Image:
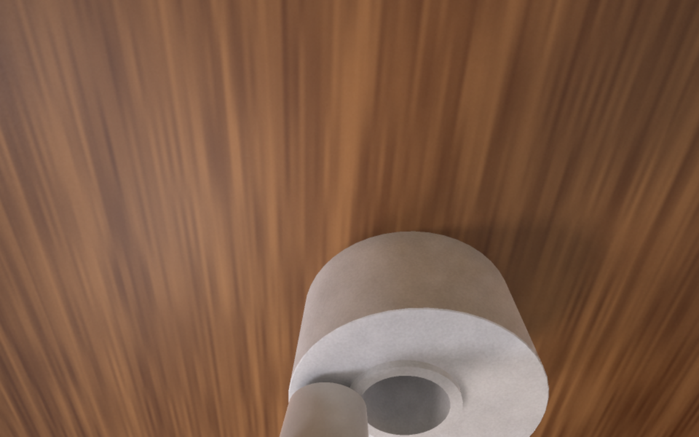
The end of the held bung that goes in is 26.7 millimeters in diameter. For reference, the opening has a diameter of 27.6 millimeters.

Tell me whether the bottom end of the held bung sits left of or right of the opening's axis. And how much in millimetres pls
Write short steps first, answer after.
Leading end at (327, 409), opening at (404, 406)
Gap along the axis ≈ 1.1 mm
Pushed straight in, it lands at (327, 405)
Its miss has a component of 76.9 px left
Scale that way ≈ 3.27 px/mm
Offset = 76.9 / 3.27 = 23.5 mm
=> Left, 23.5 mm
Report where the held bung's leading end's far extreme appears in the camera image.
(329, 433)
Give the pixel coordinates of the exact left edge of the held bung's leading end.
(288, 408)
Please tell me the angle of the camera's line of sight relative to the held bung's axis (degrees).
54 degrees
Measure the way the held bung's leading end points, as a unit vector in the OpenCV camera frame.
[0.04, -0.49, 0.87]
